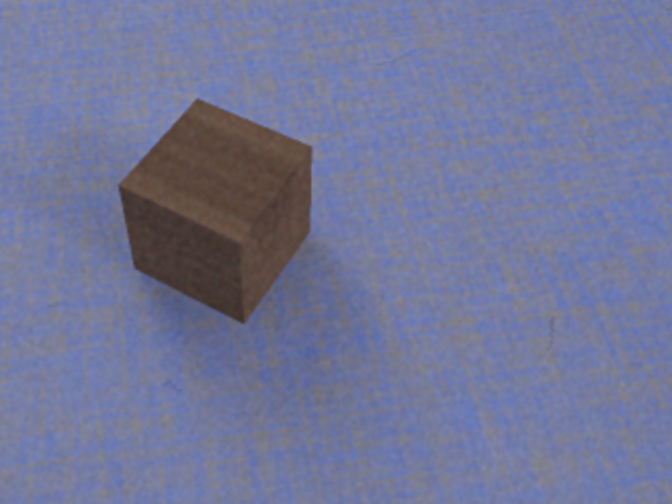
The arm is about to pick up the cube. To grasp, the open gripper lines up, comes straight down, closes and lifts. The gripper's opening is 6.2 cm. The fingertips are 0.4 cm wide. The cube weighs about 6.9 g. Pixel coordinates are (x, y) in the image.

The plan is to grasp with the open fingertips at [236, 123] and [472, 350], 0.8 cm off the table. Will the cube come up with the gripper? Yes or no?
No
